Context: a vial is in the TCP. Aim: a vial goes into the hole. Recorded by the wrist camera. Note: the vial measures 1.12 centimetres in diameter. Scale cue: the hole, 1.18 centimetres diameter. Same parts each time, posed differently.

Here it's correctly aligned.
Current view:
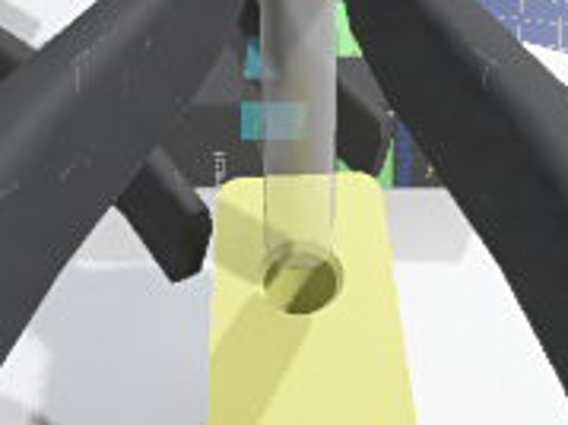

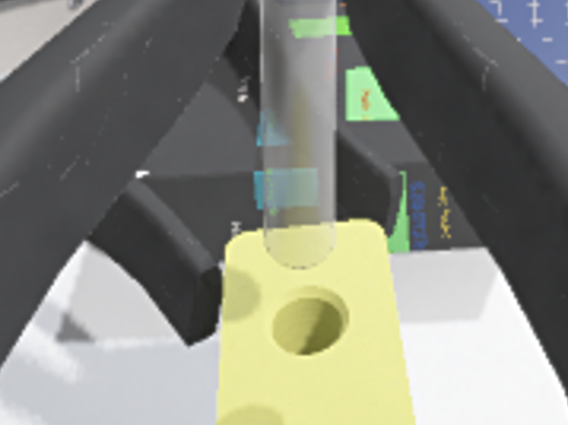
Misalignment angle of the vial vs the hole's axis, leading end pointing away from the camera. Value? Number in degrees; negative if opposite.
6
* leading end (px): (299, 242)
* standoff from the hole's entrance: 16.6 mm

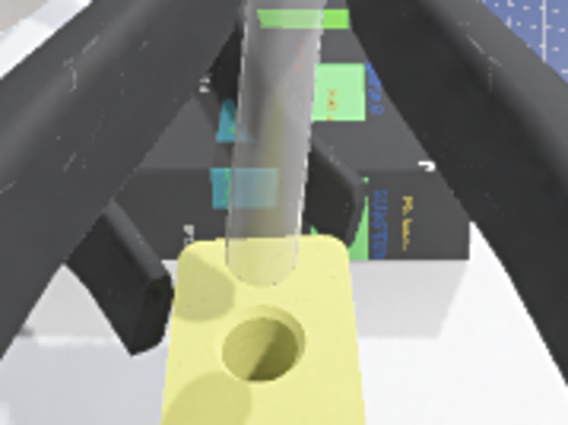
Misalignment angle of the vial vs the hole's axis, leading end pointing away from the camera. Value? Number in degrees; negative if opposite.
1
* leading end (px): (260, 260)
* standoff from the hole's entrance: 12.4 mm

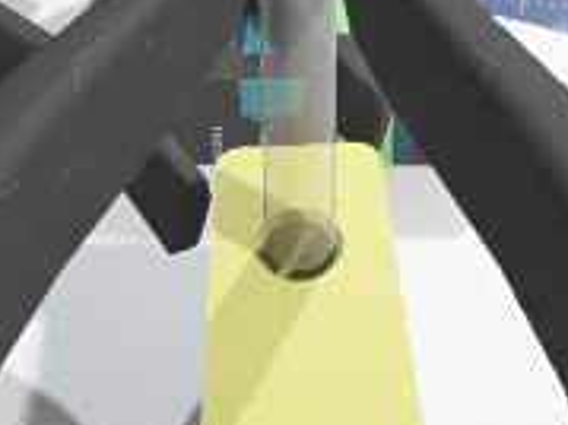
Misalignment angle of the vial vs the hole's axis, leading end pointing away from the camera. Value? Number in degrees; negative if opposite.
0
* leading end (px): (299, 242)
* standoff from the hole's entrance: 0.2 mm
